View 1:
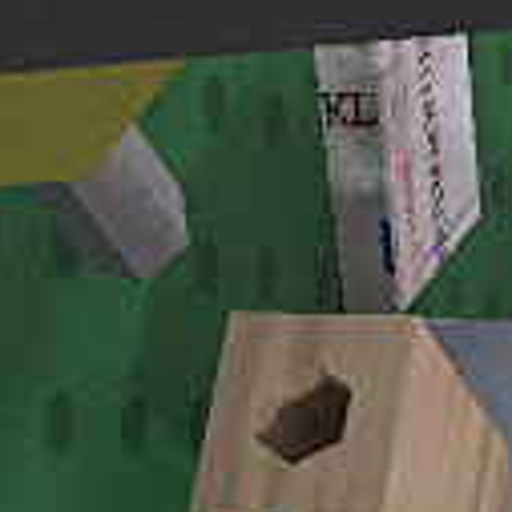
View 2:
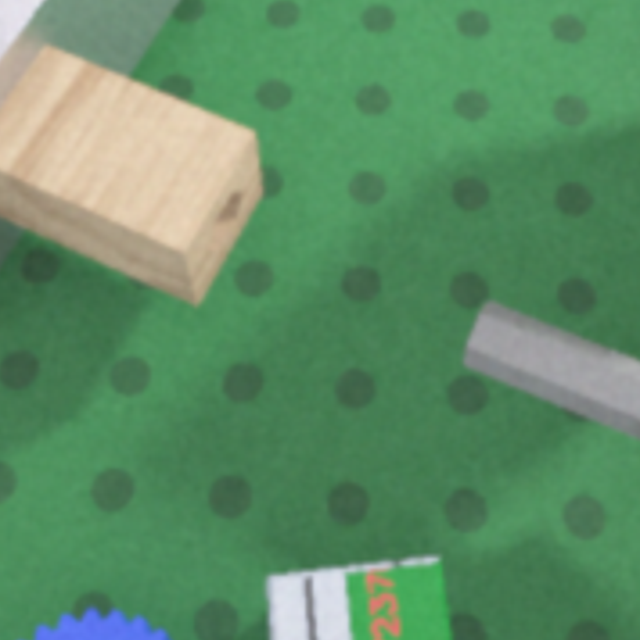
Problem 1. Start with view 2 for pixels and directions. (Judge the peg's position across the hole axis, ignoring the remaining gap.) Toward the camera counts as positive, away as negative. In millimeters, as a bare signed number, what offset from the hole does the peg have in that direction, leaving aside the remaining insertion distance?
-0.8

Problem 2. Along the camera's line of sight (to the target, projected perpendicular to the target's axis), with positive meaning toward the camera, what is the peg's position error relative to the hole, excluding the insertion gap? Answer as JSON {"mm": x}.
{"mm": -0.8}

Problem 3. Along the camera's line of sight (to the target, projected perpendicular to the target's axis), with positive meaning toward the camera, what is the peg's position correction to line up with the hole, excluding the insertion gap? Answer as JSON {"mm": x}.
{"mm": 0.8}

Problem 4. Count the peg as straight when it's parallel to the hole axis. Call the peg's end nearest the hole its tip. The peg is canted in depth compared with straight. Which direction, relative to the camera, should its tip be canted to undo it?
Toward the camera
